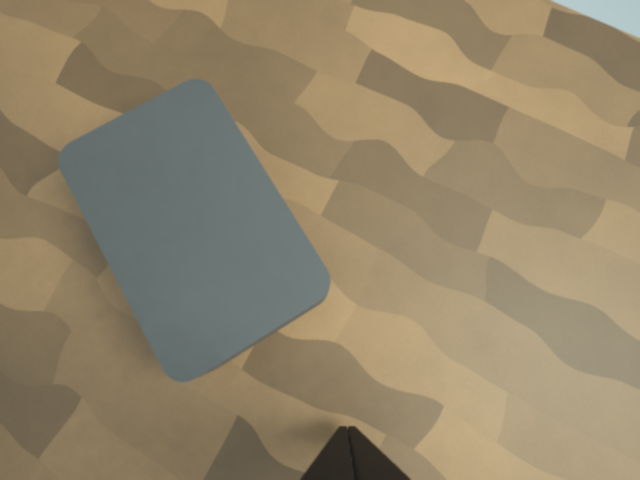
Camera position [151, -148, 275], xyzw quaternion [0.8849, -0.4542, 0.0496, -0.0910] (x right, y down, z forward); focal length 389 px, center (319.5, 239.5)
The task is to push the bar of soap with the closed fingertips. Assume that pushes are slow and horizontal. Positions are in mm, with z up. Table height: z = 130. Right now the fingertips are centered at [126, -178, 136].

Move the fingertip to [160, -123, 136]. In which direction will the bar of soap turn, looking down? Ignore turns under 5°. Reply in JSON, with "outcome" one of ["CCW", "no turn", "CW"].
{"outcome": "CCW"}

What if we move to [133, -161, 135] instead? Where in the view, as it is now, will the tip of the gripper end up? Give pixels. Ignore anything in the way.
[318, 388]

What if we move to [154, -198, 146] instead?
[454, 410]

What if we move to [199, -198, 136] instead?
[513, 295]
